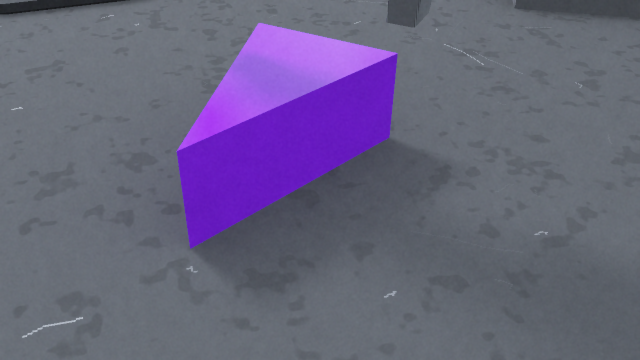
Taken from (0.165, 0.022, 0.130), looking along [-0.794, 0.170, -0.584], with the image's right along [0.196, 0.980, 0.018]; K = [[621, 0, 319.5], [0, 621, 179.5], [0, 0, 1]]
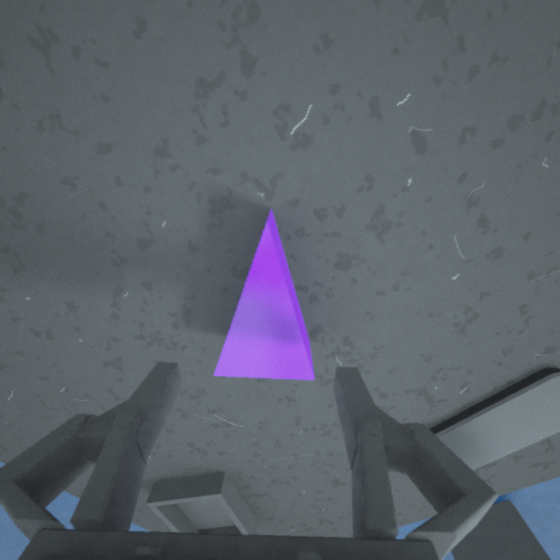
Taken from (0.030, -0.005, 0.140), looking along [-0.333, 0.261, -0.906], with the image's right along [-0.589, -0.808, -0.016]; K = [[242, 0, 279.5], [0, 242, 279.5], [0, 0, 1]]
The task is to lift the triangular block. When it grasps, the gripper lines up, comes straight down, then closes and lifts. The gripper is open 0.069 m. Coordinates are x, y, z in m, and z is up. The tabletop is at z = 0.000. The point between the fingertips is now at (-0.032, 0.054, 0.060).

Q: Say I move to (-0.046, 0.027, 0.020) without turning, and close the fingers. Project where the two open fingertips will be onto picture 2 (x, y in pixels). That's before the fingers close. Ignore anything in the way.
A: (255, 316) and (373, 319)

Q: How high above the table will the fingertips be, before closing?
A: 0.020 m

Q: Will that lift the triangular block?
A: No
